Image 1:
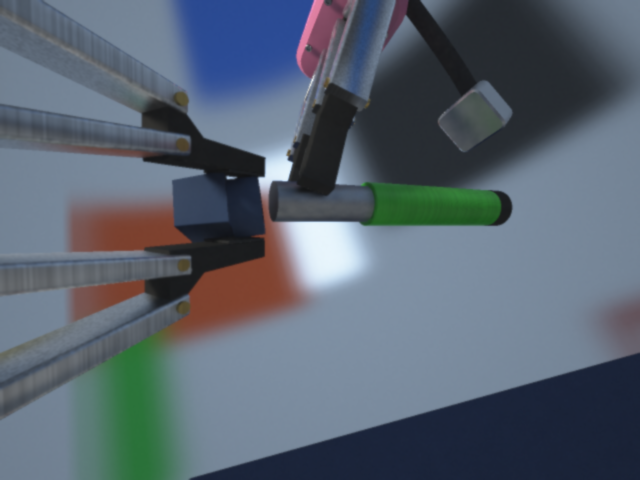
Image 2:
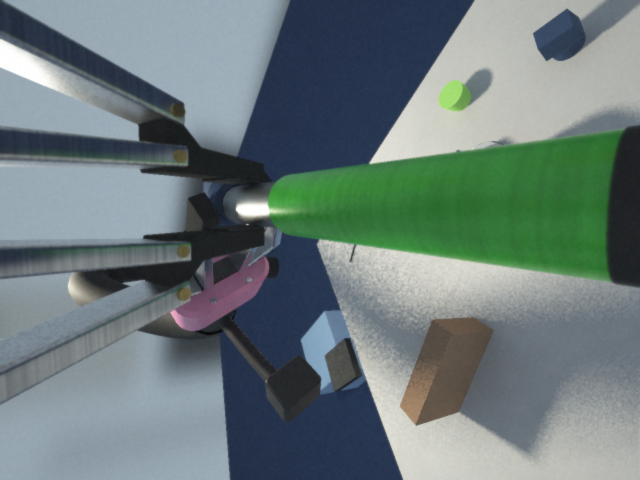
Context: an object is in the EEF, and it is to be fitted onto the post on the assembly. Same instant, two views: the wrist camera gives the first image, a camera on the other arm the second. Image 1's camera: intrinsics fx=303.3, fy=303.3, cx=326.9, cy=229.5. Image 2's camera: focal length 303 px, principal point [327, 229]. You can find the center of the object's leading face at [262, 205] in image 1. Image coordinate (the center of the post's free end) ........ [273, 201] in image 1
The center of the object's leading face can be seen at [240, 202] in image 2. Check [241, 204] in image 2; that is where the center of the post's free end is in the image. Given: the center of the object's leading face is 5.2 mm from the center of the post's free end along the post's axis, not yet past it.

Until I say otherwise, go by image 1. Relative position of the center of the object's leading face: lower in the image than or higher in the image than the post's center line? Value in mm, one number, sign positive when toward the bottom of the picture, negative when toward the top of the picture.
2.2
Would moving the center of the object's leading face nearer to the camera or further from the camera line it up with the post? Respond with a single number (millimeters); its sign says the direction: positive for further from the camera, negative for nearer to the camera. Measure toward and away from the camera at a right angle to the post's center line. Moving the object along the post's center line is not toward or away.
-0.4
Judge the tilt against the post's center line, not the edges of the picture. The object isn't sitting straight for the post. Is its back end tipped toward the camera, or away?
Away
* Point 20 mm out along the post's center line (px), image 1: [229, 199]
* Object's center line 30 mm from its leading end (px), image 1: [195, 212]
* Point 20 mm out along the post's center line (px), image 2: [226, 204]
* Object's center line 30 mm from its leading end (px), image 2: [223, 189]
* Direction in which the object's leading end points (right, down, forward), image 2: [0.58, 0.33, -0.75]
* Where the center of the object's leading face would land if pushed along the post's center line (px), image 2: [244, 202]
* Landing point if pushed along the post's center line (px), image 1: [272, 205]
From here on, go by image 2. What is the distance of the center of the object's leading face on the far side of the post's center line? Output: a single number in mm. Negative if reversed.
1.9
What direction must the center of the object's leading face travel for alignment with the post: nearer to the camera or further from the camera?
Nearer
